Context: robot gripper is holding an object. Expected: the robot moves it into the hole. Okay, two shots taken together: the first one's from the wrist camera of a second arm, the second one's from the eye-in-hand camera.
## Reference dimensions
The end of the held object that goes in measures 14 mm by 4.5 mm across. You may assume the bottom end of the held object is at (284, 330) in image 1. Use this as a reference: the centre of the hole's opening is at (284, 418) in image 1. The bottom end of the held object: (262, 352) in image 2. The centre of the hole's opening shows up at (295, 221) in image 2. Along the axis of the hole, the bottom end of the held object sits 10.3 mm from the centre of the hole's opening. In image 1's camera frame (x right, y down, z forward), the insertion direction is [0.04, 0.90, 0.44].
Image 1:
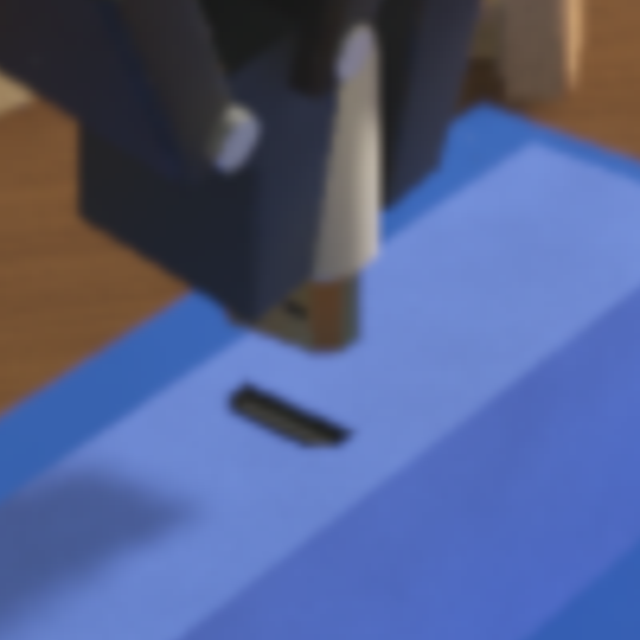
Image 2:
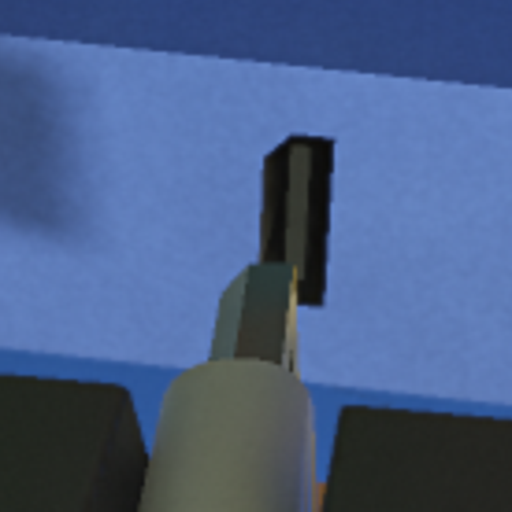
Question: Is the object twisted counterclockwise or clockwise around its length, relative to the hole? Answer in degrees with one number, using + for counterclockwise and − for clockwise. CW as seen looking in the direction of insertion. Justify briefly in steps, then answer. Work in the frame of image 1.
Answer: Across its tip, its midline runs from (225, 308) to (345, 353)
Matched to the hole, that would run from (229, 306) to (341, 356)
So it's rolled about 5° counterclockwise
Answer: 5
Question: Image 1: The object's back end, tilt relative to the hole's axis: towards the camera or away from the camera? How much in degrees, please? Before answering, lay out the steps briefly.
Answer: If it were straight, the object would be seen about 56° from end-on
It's seen about 60° from end-on
Its back end leans 60 - 56 = 4° away from the camera, so its tip points towards the camera
Answer: Away, 4°
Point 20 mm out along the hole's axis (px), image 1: (268, 237)
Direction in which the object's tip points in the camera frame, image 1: [-0.02, 0.93, 0.38]
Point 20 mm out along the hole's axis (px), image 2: (228, 474)
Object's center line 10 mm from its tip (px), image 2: (241, 495)
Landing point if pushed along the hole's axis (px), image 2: (293, 234)
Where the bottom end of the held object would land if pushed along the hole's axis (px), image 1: (292, 422)
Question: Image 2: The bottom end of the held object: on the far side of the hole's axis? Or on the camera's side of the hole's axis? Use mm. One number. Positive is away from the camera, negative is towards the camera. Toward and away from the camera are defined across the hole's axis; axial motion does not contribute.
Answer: 1.1
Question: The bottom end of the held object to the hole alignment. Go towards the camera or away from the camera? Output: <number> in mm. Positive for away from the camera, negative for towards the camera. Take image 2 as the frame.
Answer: -1.1
